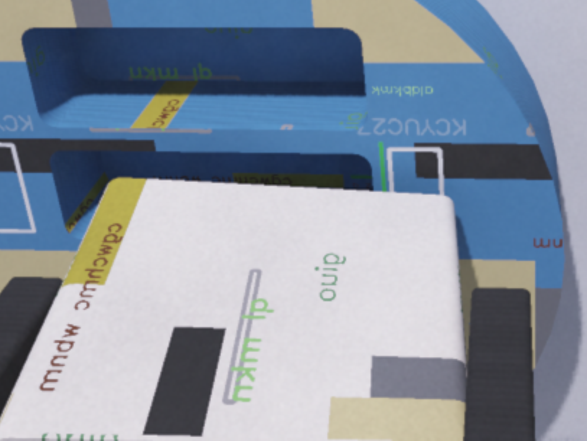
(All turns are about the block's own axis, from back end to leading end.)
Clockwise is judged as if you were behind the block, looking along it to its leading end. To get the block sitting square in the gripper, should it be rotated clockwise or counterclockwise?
counterclockwise

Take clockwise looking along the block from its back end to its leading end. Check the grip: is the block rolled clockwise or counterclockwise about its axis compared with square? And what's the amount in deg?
9 degrees clockwise
